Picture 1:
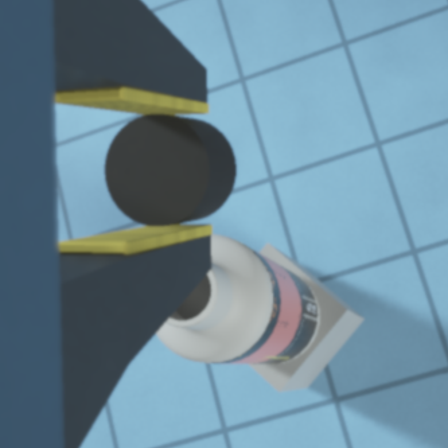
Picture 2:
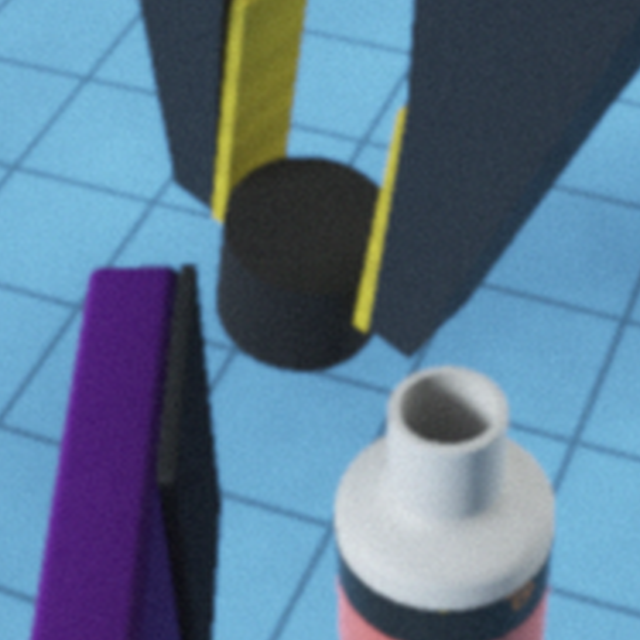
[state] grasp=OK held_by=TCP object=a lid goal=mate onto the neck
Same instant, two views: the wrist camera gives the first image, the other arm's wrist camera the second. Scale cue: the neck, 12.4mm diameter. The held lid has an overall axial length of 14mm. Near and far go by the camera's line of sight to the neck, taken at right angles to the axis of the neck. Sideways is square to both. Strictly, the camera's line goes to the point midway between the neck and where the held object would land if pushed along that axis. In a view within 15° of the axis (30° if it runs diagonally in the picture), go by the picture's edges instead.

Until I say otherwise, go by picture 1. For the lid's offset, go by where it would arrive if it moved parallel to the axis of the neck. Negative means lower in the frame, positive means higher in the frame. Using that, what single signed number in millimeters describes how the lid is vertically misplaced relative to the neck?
+19 mm
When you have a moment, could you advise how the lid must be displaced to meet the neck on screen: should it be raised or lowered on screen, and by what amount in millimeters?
Lowered, 19 mm
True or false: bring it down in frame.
True
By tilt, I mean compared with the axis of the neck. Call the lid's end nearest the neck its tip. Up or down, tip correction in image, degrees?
Down 13°
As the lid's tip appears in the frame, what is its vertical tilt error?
Tip tilted up
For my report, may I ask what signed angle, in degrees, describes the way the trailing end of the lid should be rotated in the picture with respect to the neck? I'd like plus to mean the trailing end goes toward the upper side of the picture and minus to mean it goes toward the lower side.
+13°
